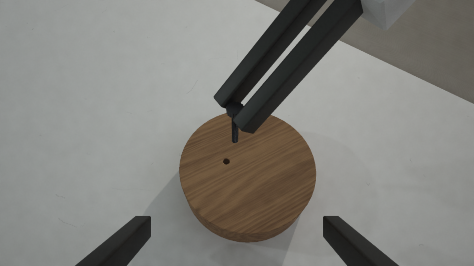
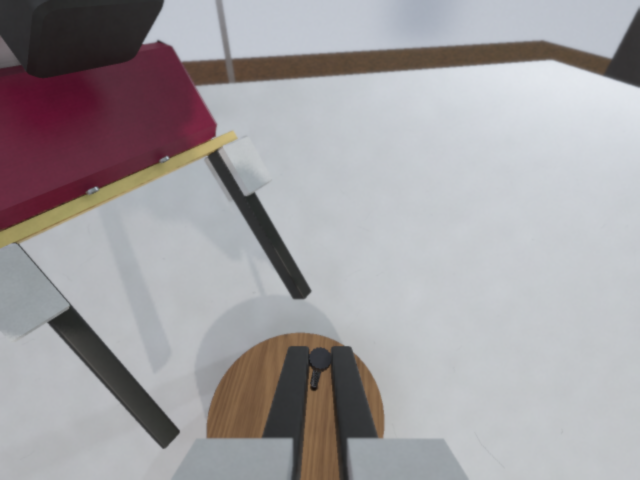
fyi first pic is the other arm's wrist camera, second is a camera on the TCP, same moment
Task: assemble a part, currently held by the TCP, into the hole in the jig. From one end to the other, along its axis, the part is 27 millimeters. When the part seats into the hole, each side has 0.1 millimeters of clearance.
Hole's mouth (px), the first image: (226, 161)
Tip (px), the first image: (234, 140)
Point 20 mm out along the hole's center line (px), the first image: (225, 145)
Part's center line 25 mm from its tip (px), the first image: (235, 110)
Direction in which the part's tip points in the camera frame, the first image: [-0.01, 0.66, 0.75]
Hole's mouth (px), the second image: (314, 386)
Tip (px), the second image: (314, 383)
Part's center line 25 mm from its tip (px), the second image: (319, 359)
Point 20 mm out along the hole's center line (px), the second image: (313, 368)
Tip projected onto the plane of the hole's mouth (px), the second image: (314, 399)
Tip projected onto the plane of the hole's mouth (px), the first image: (234, 155)
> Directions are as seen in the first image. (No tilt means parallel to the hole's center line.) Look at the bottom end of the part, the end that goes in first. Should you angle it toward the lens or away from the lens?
away
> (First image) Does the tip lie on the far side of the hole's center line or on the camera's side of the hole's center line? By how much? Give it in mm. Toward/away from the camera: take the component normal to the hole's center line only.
Far side, 4.0 mm
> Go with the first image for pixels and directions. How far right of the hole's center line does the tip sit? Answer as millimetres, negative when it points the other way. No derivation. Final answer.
5.4
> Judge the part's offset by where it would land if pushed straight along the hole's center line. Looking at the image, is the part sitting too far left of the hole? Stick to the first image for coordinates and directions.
No
